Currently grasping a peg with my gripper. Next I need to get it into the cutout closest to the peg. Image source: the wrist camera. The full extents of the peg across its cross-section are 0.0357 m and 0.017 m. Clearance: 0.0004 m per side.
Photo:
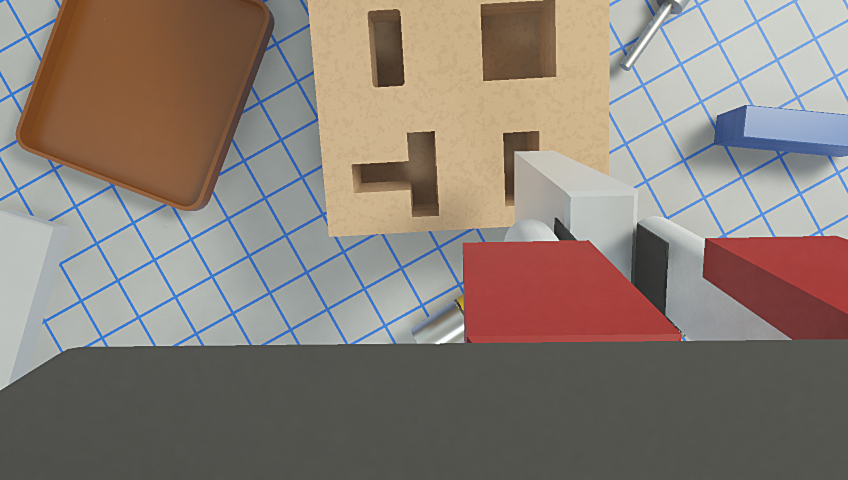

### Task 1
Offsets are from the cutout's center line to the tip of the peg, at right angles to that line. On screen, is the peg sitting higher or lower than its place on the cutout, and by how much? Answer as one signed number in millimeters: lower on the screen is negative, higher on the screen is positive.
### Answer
-7 mm
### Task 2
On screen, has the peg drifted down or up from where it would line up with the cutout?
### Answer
Down
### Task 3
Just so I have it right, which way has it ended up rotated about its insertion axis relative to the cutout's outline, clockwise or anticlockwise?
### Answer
Clockwise
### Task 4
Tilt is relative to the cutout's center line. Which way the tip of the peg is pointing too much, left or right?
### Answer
It points too much to the right.
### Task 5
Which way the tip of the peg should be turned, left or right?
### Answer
It should be turned to the left.
